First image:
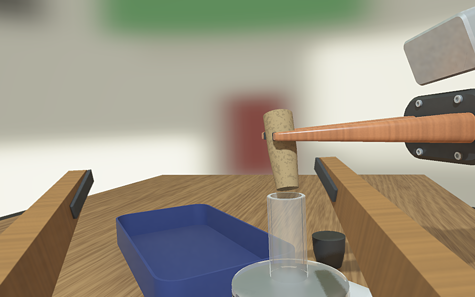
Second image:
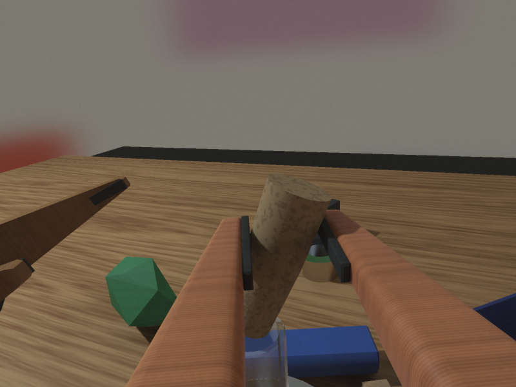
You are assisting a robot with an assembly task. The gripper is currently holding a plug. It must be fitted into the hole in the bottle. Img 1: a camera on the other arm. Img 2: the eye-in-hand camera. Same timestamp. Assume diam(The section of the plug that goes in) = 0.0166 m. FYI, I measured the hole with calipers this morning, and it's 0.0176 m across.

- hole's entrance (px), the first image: (285, 195)
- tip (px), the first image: (287, 188)
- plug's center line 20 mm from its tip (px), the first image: (283, 154)
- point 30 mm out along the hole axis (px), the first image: (283, 142)
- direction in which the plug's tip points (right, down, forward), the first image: [0.09, 0.95, -0.30]
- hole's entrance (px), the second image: (250, 331)
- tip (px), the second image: (249, 323)
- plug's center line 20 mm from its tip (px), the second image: (270, 266)
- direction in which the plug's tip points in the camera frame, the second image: [-0.30, 0.91, 0.30]
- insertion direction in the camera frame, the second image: [0.07, 0.94, 0.32]
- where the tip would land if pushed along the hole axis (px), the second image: (250, 333)
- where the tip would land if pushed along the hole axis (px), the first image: (287, 195)

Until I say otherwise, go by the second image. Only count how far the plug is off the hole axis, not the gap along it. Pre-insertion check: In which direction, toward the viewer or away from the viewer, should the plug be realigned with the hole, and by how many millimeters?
Away from the viewer, 1 mm

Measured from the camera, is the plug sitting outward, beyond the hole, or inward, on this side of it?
Inward

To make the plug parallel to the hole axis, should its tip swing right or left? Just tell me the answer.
right

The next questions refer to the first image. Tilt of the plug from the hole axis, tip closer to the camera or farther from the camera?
closer
